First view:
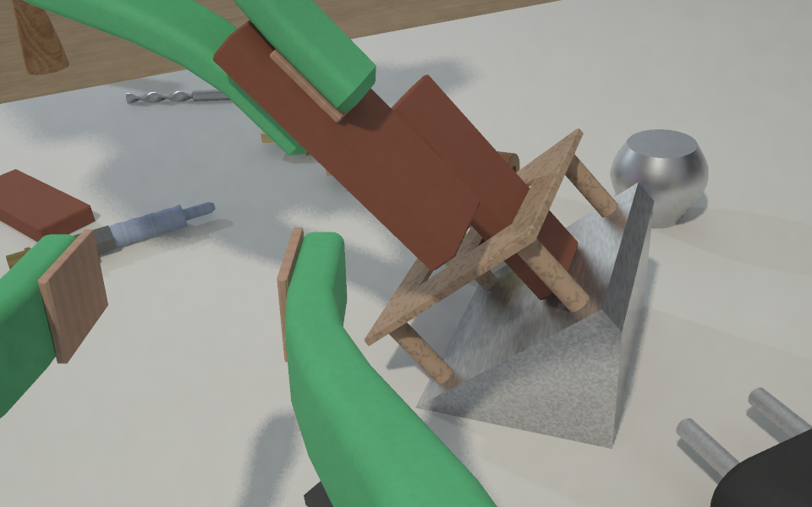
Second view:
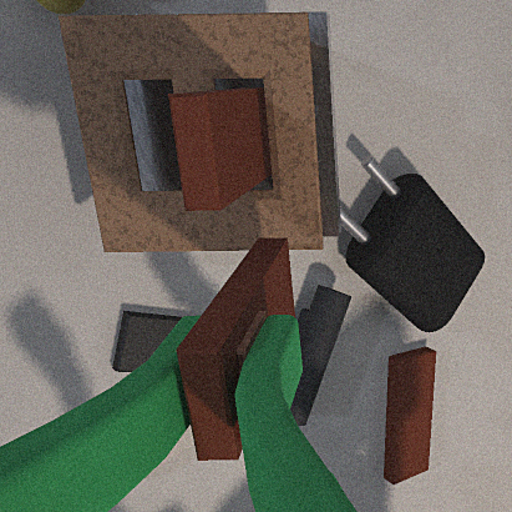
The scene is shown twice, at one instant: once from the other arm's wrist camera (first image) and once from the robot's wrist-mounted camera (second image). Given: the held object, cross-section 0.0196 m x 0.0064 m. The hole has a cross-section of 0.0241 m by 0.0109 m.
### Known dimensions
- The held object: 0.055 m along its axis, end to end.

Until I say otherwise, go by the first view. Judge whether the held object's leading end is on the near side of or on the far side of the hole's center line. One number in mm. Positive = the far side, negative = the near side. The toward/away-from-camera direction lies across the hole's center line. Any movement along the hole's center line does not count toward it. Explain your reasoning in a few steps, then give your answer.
The first view: tip at (458, 235), hole at (445, 249)
The second view: tip at (278, 278), hole at (154, 137)
Let g be the gap along the axis, d the offset away from the first view's camera, and s the offset to the right in the first view
s ≈ 4.0 mm
In the first view it looks 0.3 mm out along the axis: 0.98 g + 0.2 d = 0.3
In the second view it looks 35.3 mm across the axis (down is positive): -0.92 d - 0.4 s = 35.3
Solving: g = 8.5 mm, d = -40.1 mm
Answer: -40.1
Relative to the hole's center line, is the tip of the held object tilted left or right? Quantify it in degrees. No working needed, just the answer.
Right, 2°
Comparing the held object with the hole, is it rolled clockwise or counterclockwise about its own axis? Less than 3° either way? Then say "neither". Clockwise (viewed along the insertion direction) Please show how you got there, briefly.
Across its tip, its midline runs from (449, 242) to (468, 228)
Matched to the hole, that would run from (449, 242) to (468, 228)
So it's rolled about 0°
Answer: neither
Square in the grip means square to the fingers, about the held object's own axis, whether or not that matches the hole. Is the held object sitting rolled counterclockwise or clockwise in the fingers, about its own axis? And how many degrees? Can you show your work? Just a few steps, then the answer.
Across its tip, its midline runs from (449, 242) to (468, 228)
Square in the fingers, that would run from (449, 242) to (468, 228)
So it's rolled about 0°
Answer: 0°
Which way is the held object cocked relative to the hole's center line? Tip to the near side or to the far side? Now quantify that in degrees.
Far side, 3°
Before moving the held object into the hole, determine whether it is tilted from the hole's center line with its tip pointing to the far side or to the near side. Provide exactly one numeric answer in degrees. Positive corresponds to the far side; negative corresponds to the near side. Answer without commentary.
3
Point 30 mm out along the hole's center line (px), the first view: (361, 159)
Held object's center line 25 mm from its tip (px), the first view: (366, 144)
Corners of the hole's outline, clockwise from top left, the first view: (446, 234), (475, 214), (445, 265), (414, 286)
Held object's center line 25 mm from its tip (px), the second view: (253, 325)
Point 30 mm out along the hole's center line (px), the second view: (91, 152)
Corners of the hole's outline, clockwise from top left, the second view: (120, 80), (170, 79), (186, 192), (139, 192)
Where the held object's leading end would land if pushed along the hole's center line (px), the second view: (285, 268)
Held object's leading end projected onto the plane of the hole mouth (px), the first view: (487, 267)
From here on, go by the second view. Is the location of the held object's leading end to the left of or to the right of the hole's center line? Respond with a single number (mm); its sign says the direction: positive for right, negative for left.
27.0
